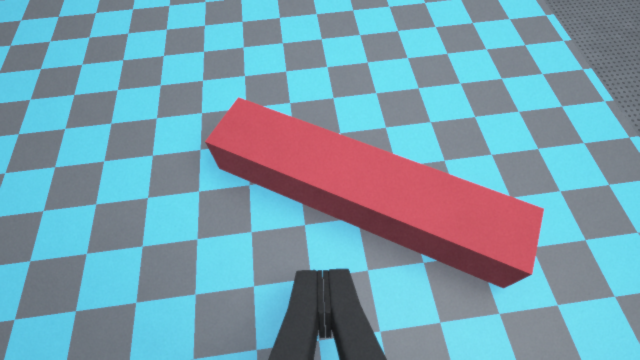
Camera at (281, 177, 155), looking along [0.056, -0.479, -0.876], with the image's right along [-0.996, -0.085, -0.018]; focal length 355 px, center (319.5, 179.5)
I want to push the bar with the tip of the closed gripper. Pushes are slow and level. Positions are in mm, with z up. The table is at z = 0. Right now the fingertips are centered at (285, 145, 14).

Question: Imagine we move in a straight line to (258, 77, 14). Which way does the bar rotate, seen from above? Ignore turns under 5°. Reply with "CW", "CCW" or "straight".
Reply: CCW

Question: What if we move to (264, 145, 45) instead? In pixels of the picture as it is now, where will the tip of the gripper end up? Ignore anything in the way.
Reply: (386, 264)

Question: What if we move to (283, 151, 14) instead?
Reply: (325, 299)

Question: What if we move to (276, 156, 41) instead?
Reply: (347, 300)

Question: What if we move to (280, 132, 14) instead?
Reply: (336, 252)
